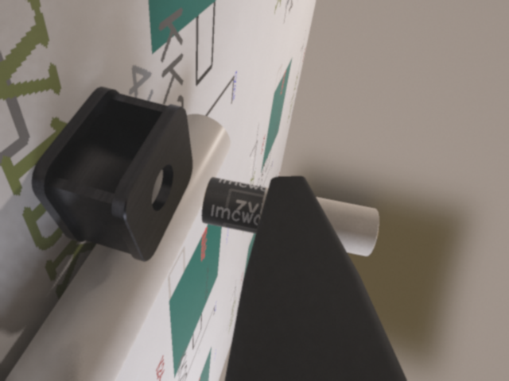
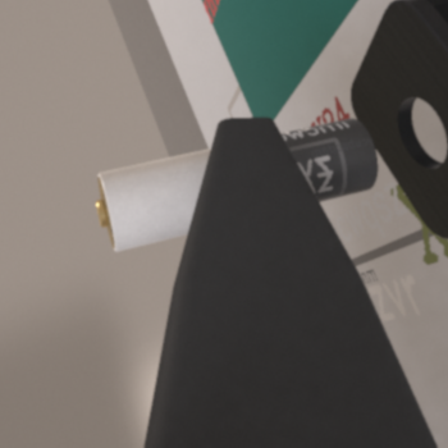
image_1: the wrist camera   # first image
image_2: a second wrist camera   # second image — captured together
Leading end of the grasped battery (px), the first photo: (207,199)
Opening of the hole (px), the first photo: (163,187)
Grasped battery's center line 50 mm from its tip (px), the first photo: (371,232)
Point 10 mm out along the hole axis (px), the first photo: (193,196)
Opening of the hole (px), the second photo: (421,133)
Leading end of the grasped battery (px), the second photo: (359,153)
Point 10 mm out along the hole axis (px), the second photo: (378,148)
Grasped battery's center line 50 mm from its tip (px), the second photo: (105,212)
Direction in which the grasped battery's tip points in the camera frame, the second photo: [0.96, -0.20, 0.21]
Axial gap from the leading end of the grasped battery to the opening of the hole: 14.2 mm
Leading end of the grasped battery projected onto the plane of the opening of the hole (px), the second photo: (420,132)
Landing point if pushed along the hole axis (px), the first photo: (163,187)
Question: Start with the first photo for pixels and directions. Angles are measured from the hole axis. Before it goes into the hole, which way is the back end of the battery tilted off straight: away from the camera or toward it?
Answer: The back end is tilted 4° away from the camera.
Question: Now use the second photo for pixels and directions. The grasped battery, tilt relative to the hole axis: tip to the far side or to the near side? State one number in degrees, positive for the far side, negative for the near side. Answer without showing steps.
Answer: -1
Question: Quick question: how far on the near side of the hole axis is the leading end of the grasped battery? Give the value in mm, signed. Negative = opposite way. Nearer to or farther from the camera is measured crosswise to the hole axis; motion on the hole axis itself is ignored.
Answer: 0.0
